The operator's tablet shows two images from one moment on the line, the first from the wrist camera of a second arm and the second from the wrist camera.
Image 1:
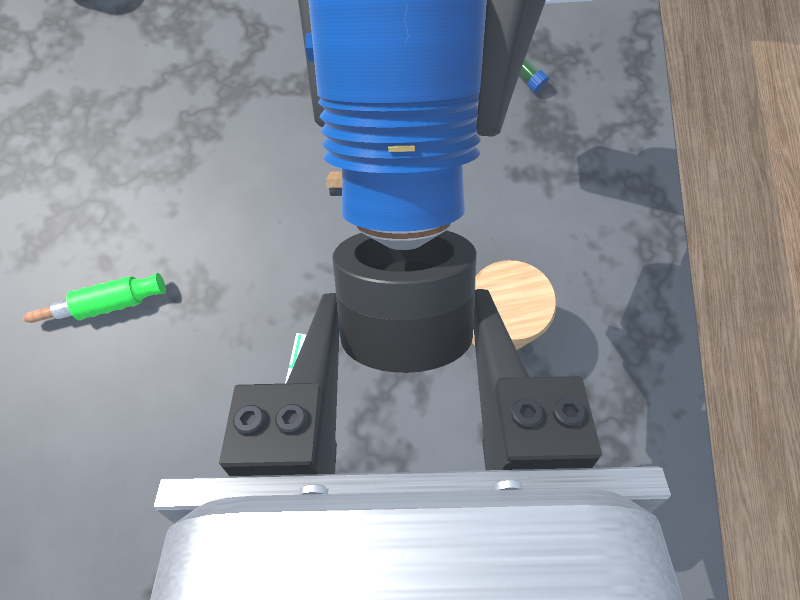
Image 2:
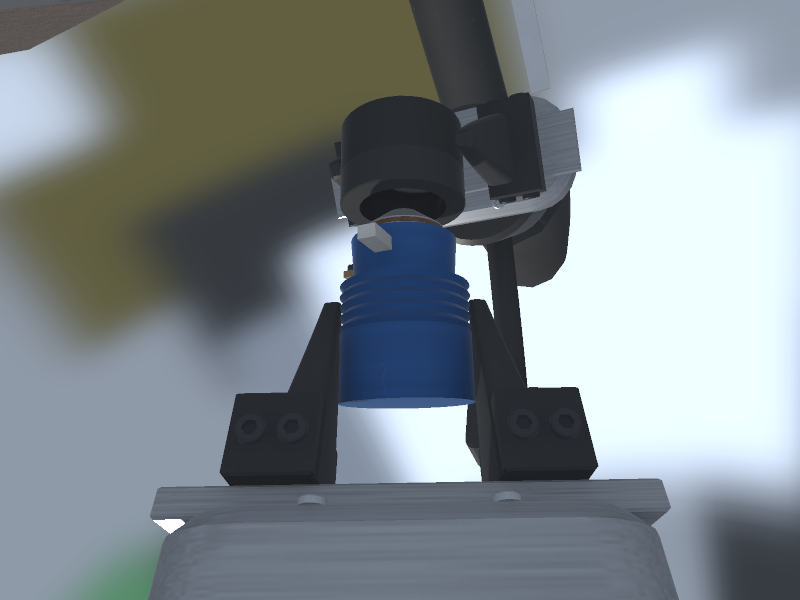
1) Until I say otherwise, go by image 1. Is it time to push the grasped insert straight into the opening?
Yes. It's lined up and straight, so guide it straight in.
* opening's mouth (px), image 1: (404, 250)
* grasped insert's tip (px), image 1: (404, 242)
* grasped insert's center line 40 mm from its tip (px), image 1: (399, 62)
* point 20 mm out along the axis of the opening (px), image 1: (402, 168)
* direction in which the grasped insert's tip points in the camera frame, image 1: [0.03, 0.88, 0.48]
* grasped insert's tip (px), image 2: (403, 215)
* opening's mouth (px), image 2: (402, 208)
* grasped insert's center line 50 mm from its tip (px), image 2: (406, 395)
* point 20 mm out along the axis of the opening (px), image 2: (404, 276)
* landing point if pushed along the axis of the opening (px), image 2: (402, 208)
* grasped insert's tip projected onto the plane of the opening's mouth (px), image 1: (404, 250)
